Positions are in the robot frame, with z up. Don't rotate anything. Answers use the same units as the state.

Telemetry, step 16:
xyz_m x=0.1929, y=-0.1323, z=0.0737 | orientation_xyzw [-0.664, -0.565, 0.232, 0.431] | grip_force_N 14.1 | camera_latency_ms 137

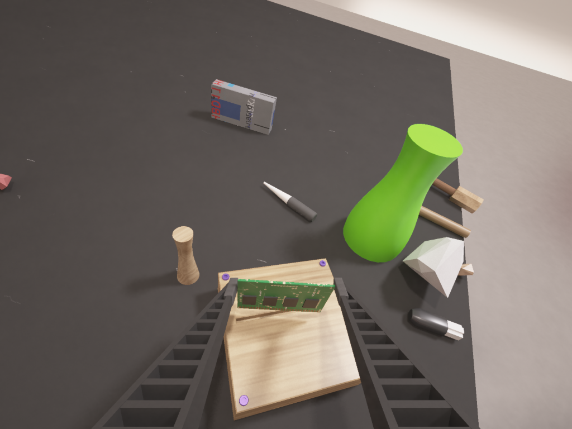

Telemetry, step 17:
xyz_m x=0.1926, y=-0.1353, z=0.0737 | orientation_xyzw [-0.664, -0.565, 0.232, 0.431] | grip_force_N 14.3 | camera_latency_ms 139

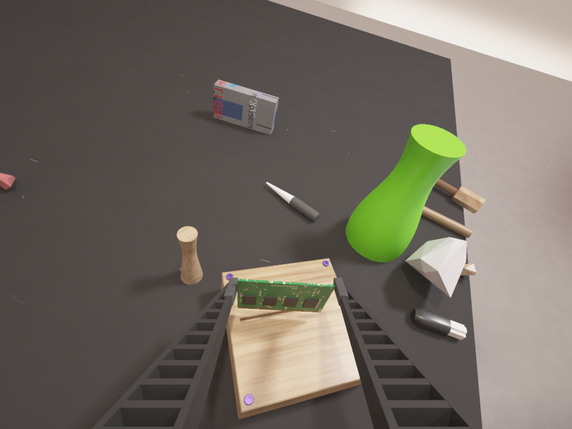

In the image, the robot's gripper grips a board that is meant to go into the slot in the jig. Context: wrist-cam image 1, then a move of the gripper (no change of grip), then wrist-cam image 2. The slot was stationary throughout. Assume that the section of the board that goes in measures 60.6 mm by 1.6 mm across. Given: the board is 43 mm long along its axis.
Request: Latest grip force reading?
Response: 14.3 N

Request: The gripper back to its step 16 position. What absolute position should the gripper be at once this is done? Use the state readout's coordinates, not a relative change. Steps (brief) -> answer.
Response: Now at x=0.1926, y=-0.1353, z=0.0737
Move by x=0.0003, y=0.0030, z=0.0000
x: 0.1926 + 0.0003 = 0.1929
y: -0.1353 + 0.0030 = -0.1323
z: 0.0737 + 0.0000 = 0.0737
Answer: x=0.1929, y=-0.1323, z=0.0737
